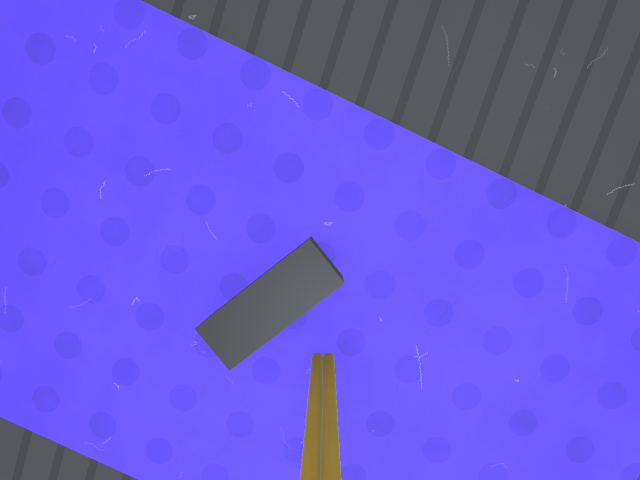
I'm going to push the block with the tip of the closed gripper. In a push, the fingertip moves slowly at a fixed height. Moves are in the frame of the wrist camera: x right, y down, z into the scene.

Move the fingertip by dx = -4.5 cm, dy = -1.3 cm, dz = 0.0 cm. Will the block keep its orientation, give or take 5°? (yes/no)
no

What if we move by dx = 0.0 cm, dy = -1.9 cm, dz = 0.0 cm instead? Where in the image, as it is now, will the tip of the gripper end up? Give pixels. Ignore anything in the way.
(323, 325)

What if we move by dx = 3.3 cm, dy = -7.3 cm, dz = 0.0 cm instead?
(388, 218)

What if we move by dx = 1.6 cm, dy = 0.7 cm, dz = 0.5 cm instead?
(353, 373)

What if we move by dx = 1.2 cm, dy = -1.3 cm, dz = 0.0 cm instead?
(347, 338)

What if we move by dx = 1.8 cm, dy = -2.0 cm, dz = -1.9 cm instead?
(365, 336)

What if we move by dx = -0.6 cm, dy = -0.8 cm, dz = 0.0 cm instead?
(310, 347)
